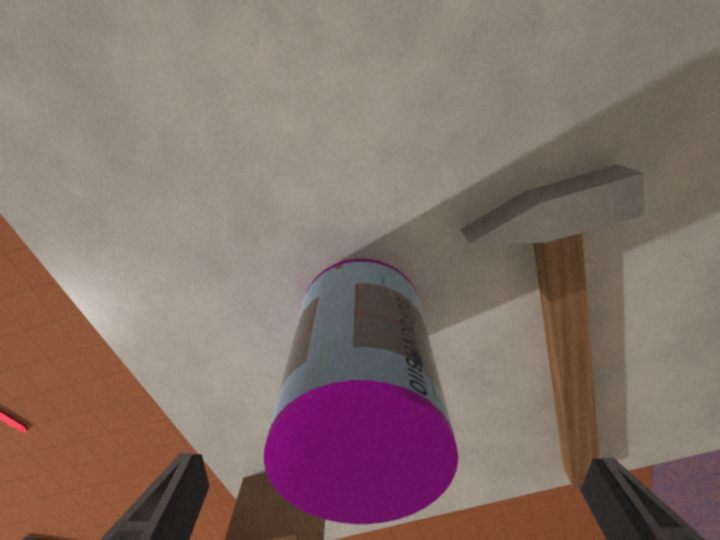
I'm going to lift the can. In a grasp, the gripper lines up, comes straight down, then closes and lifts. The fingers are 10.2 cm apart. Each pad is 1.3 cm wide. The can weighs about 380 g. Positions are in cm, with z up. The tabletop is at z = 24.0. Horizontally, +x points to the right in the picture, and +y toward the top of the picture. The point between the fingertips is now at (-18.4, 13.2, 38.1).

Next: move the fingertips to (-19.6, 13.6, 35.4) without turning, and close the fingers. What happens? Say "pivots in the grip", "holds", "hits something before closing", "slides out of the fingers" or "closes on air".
closes on air
